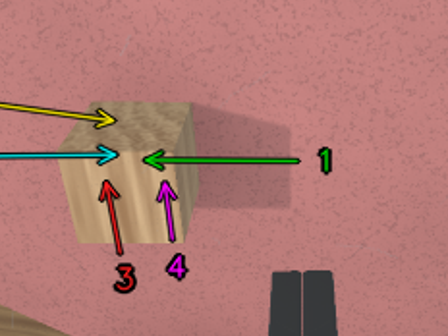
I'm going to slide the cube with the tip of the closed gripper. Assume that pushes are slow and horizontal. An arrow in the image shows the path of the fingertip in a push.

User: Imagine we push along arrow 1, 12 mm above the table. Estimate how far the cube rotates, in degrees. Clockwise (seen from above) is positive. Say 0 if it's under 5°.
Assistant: 0
